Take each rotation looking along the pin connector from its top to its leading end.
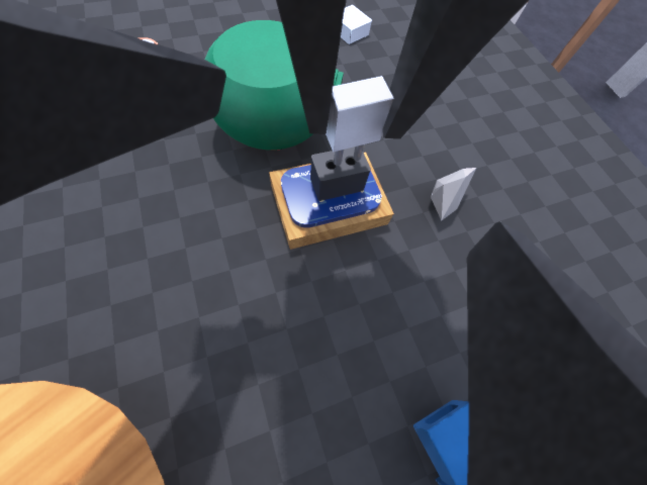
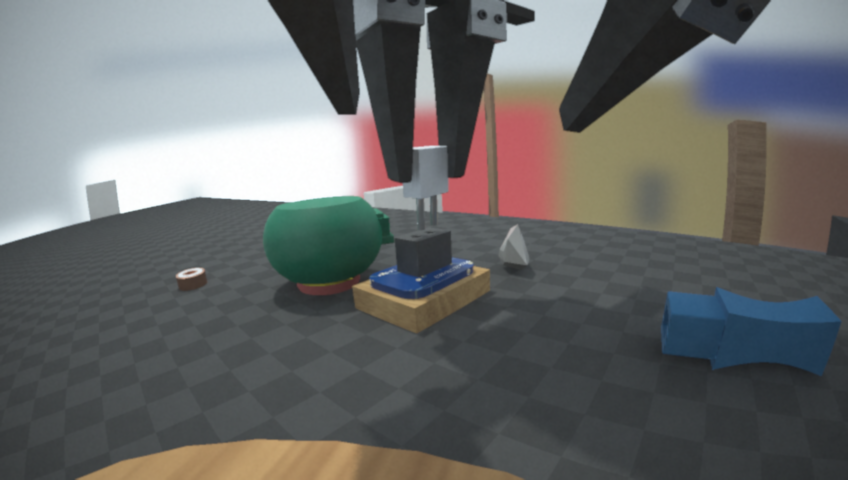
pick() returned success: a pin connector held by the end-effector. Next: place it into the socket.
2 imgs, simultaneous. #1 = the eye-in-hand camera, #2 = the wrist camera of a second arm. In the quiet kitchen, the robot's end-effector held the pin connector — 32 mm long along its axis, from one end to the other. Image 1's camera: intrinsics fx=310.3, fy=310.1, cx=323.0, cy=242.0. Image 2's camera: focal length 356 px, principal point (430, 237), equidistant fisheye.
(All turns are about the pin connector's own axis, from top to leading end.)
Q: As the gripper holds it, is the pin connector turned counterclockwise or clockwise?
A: counterclockwise
